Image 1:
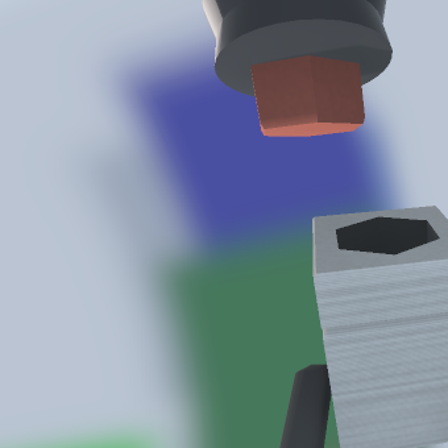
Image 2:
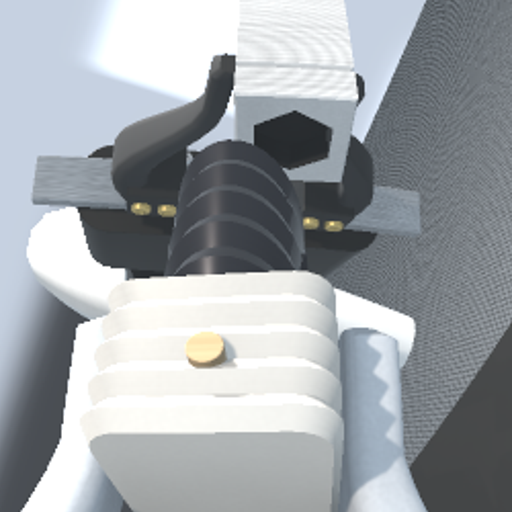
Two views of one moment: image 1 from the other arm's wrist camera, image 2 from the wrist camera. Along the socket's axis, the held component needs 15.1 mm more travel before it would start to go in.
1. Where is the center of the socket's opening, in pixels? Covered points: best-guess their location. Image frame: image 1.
(385,233)

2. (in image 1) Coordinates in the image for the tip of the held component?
(312,130)

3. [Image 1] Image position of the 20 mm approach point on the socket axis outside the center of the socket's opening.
(376,83)

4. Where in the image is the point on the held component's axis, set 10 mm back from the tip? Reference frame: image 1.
(300,42)

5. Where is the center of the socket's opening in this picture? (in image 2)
(292,141)

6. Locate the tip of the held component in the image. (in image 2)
(243,205)

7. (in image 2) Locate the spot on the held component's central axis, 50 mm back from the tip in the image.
(226,471)

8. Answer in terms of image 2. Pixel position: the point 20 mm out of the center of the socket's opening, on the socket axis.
(293,228)

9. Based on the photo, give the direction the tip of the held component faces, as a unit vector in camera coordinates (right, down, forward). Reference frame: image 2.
[0.06, -0.79, 0.60]

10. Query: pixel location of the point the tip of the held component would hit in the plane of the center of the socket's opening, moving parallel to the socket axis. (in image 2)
(246,142)

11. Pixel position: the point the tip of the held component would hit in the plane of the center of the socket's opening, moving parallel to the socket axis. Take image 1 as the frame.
(327,240)

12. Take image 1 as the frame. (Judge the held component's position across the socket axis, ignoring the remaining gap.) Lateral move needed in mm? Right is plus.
8.6 mm

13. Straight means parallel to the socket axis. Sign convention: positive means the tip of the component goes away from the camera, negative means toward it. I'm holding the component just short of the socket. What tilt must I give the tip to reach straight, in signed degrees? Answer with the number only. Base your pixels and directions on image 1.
14

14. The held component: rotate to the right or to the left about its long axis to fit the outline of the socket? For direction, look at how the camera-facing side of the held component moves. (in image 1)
Left

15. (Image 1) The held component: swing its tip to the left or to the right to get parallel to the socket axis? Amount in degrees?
Left, 1°

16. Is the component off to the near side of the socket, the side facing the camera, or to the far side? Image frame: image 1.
near

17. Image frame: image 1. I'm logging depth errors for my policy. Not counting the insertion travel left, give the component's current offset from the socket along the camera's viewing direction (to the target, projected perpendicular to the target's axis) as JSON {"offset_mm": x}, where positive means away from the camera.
{"offset_mm": -1.0}
